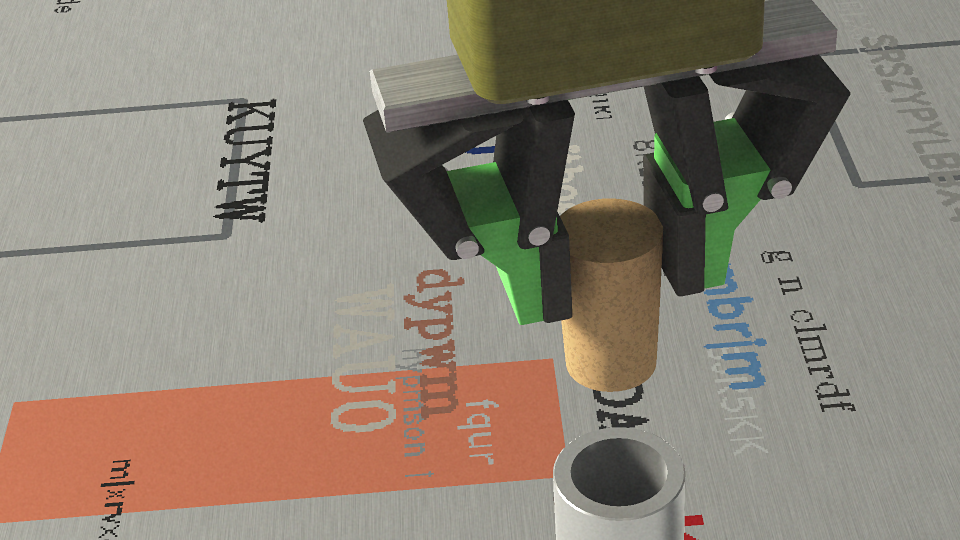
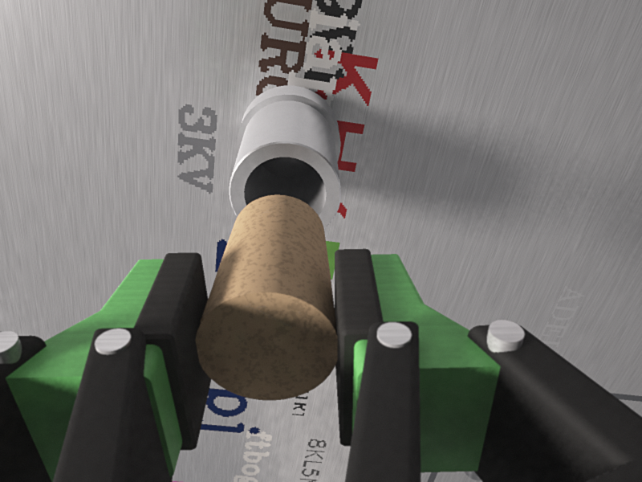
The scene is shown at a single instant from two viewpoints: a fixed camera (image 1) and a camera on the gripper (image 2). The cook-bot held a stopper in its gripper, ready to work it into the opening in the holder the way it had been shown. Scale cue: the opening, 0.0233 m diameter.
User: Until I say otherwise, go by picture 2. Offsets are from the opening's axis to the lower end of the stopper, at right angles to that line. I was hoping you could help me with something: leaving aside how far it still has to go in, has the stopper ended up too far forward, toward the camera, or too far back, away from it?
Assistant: forward
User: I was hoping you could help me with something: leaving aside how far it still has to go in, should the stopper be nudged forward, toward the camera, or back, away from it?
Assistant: back
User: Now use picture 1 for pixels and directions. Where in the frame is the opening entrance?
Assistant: [618, 471]
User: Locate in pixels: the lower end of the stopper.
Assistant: [611, 361]
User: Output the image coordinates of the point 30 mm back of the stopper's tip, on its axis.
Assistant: [608, 258]
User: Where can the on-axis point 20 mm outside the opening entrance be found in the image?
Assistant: [618, 409]
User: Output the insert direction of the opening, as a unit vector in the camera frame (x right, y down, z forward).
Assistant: [0.06, 0.80, 0.60]
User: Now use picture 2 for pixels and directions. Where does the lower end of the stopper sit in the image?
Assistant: [279, 236]
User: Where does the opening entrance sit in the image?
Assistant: [285, 195]
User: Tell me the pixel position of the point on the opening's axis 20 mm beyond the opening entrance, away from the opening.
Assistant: [282, 230]
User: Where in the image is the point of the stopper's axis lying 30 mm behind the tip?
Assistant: [270, 320]
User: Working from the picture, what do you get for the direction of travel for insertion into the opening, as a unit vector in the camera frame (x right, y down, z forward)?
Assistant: [-0.02, -0.52, 0.86]
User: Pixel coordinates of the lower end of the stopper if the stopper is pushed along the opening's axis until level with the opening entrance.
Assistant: [283, 180]
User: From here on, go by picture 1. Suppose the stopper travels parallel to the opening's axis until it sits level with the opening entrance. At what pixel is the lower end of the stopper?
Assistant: [612, 458]
